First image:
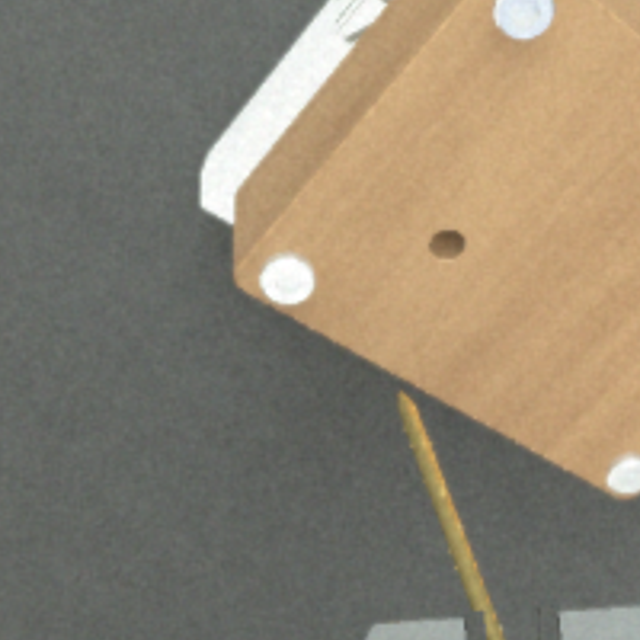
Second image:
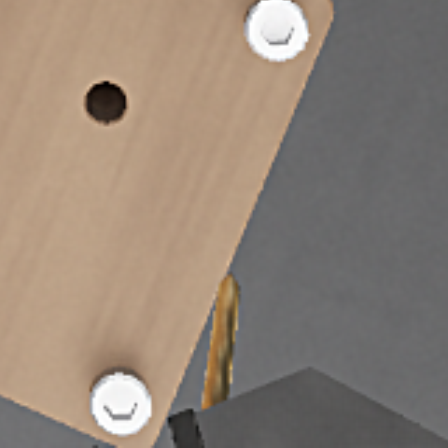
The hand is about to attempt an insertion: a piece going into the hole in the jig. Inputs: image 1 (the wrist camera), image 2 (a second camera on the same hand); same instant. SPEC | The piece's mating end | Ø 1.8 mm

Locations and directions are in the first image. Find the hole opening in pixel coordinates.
(447, 246)
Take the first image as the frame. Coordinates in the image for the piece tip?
(400, 392)
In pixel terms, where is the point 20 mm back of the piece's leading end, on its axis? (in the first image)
(451, 526)
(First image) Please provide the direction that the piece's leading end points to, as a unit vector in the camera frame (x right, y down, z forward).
[-0.31, -0.69, 0.66]
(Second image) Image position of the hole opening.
(105, 102)
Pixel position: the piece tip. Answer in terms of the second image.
(230, 274)
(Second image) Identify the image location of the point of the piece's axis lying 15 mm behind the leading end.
(219, 366)
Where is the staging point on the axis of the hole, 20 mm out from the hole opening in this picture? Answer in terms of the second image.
(108, 167)
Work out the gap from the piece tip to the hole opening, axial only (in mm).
34.9
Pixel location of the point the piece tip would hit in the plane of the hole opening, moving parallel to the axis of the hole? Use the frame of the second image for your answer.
(199, 137)
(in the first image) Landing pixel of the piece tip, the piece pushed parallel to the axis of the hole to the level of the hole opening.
(376, 205)
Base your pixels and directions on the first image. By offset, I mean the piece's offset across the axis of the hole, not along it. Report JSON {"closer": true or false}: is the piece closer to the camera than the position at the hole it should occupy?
{"closer": true}
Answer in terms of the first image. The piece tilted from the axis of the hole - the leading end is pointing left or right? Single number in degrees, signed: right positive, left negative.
-9
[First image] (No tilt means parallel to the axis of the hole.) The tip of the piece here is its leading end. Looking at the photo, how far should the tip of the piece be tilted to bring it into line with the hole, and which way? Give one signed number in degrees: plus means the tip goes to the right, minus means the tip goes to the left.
9°
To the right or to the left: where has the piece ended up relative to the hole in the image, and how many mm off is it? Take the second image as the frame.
To the right, 9.7 mm
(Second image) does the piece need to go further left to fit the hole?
yes
